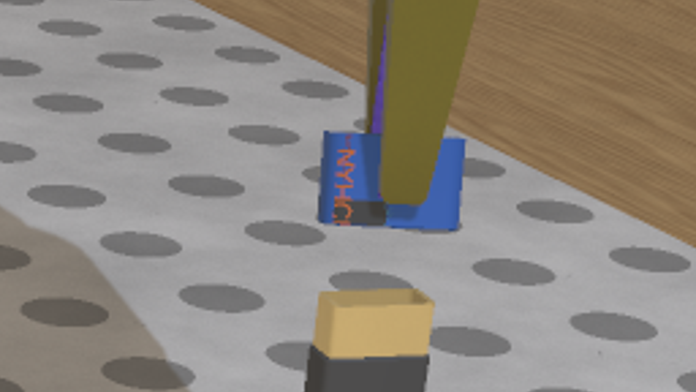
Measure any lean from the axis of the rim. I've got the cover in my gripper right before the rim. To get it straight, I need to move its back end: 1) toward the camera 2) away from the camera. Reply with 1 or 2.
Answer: 1
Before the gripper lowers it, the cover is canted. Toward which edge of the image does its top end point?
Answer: Left
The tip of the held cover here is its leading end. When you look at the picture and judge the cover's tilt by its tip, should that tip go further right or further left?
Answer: The tip should go further left.
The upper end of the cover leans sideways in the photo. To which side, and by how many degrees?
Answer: Left, 3.2°
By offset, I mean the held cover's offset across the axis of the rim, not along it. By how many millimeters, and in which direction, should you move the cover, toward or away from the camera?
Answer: 10.0 mm toward the camera
